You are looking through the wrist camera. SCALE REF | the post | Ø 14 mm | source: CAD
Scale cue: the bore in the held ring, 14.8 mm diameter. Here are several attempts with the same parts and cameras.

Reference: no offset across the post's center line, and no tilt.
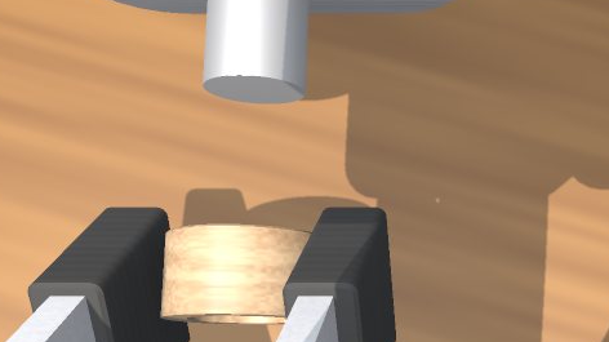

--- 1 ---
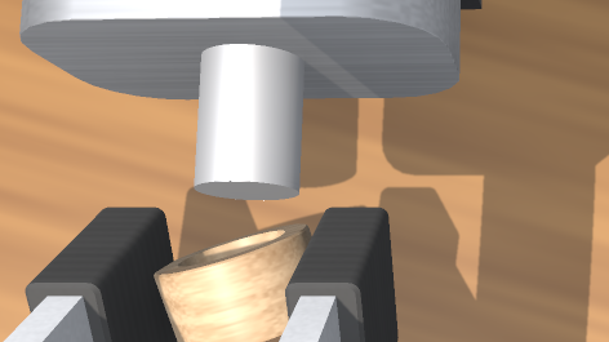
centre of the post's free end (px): (247, 191)
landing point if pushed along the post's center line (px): (234, 190)
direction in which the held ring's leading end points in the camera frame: [-0.26, -0.94, -0.19]
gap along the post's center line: 8.0 mm

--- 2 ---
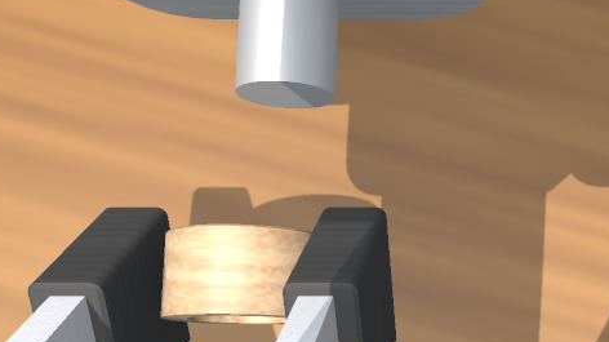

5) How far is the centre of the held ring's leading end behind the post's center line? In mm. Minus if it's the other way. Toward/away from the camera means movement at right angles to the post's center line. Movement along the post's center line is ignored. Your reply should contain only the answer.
-1.3
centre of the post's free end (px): (285, 95)
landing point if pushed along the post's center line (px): (254, 90)
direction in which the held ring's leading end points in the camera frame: [0.00, -0.99, 0.15]
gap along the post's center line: 20.9 mm

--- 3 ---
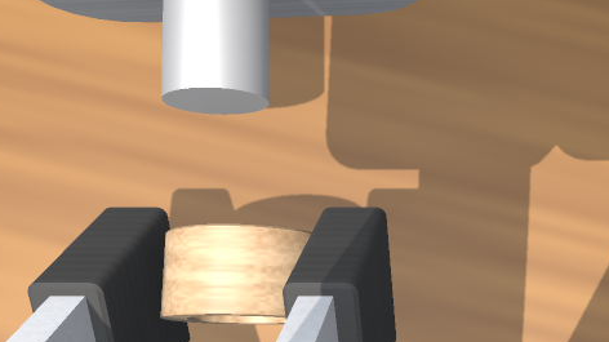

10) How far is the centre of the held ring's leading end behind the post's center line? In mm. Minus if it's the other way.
2.8
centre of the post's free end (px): (216, 101)
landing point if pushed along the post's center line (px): (248, 108)
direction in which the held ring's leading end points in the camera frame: [0.00, -0.99, 0.15]
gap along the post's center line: 18.2 mm

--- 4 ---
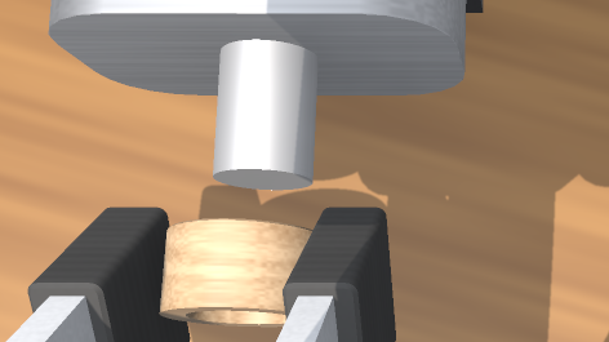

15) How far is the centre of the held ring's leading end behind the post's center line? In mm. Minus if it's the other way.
-4.6
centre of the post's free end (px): (263, 180)
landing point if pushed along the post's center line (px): (252, 172)
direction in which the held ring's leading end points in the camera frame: [0.01, -0.98, 0.21]
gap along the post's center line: 8.9 mm

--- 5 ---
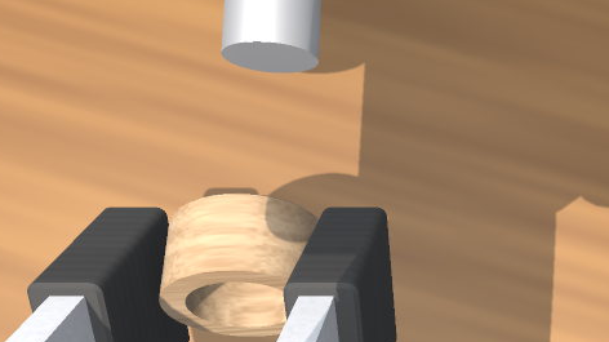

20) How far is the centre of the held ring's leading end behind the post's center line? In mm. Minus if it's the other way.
-3.6
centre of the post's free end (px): (270, 58)
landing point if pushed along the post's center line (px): (258, 48)
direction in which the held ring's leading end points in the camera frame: [-0.07, -0.88, 0.48]
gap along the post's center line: 26.8 mm

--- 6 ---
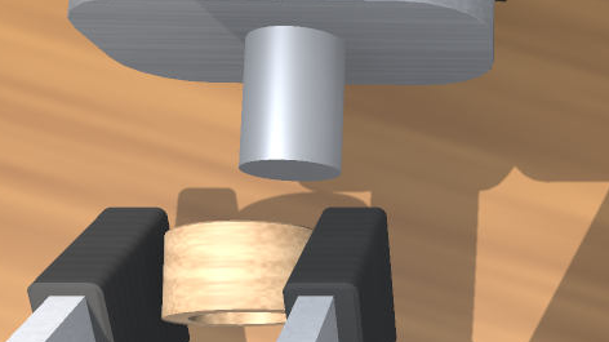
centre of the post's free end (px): (290, 170)
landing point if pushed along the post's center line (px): (249, 170)
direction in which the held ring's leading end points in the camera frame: [-0.04, -0.98, 0.19]
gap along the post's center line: 9.3 mm

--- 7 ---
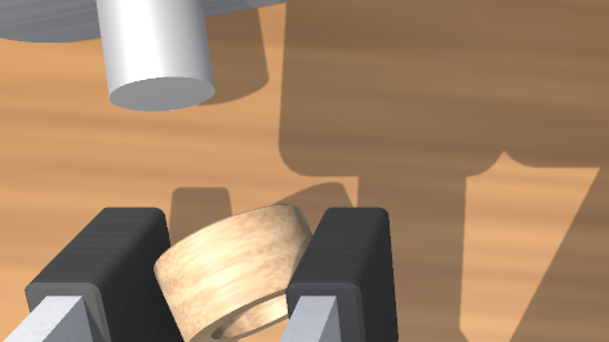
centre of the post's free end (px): (163, 94)
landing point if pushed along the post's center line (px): (206, 90)
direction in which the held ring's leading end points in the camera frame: [-0.45, -0.88, 0.14]
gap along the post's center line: 22.0 mm
